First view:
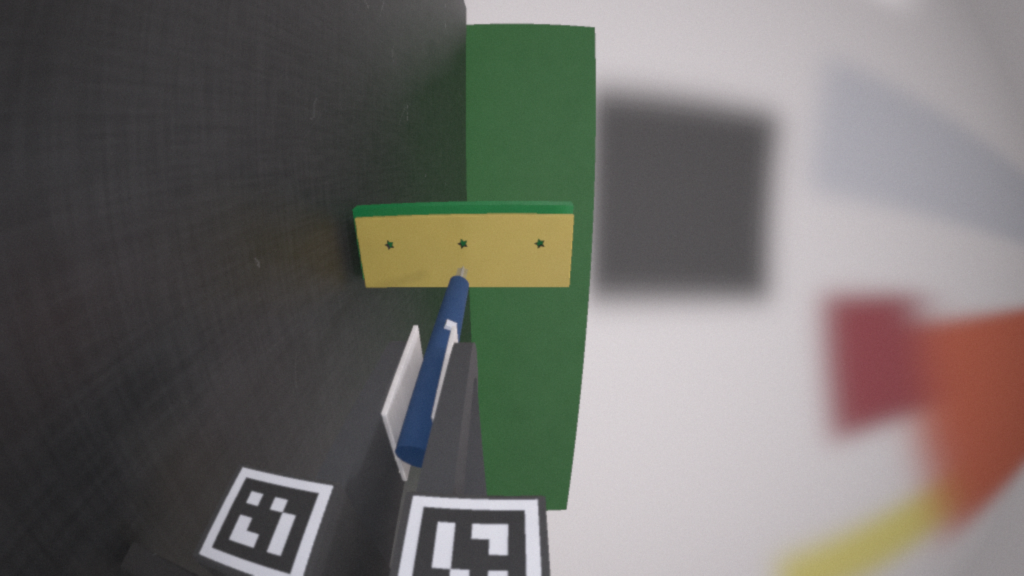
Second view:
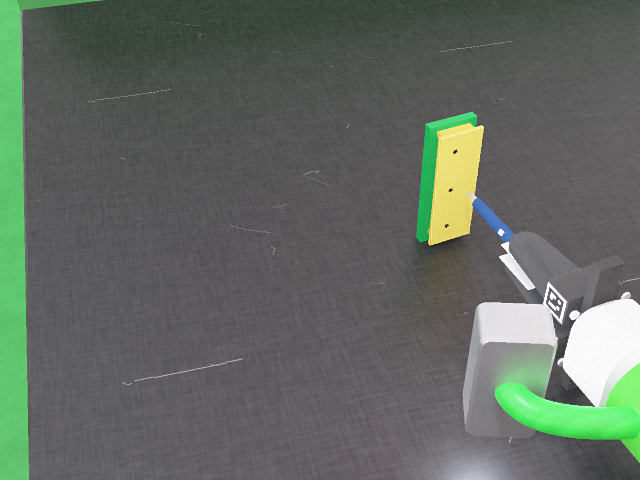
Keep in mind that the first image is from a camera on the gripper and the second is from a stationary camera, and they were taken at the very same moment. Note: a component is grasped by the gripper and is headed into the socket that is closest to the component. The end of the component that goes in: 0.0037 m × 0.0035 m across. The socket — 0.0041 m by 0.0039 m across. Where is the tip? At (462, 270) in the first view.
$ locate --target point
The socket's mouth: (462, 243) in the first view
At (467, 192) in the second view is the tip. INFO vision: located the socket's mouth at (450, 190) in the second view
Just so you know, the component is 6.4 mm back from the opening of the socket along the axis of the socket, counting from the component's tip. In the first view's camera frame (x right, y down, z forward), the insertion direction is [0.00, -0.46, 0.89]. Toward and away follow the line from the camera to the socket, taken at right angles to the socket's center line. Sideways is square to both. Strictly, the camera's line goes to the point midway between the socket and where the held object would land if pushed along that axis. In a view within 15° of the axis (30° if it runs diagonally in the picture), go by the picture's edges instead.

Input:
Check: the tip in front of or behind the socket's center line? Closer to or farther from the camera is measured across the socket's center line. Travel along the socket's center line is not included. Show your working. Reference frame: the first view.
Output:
The first view: tip at (462, 270), socket at (462, 243)
The second view: tip at (467, 192), socket at (450, 190)
Let g be the gap along the axis, d the offset away from the first view's camera, and s the offset to the right in the first view
s ≈ 2.6 mm
In the first view it looks 8.9 mm out along the axis: 0.38 g + 0.93 d - 0.02 s = 8.9
In the second view it looks 7.6 mm out along the axis: 0.75 g + 0.53 d - 0.39 s = 7.6
Solving: g = 6.6 mm, d = 6.9 mm
Final answer: behind
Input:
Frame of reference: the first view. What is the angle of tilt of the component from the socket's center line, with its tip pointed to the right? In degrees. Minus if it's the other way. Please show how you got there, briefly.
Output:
Tip at (462, 270)
50 mm back along its center line: (440, 356)
If it were straight, that would be at (440, 356)
The difference has a component of 0.0 px to the right
At about 4.08 px/mm, that's 0.0 / 4.08 = 0.0 mm
Its back end leans asin(0.0 / 50) = 0° that way
Final answer: 0
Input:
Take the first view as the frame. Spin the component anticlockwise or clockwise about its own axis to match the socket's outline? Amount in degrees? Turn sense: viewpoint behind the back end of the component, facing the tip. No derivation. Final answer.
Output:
anticlockwise, 27 degrees
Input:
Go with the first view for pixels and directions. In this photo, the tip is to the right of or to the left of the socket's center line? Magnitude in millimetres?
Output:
right, 2.6 mm
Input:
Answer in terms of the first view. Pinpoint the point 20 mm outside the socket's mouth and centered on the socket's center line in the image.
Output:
(455, 266)
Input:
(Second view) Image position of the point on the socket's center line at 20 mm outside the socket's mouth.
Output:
(468, 209)
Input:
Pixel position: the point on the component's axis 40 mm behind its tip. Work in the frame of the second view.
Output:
(504, 232)
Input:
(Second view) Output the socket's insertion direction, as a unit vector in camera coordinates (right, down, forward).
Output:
[-0.40, -0.60, 0.69]
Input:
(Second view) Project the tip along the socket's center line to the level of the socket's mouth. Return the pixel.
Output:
(461, 186)
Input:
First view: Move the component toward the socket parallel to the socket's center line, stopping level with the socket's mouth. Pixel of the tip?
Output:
(464, 262)
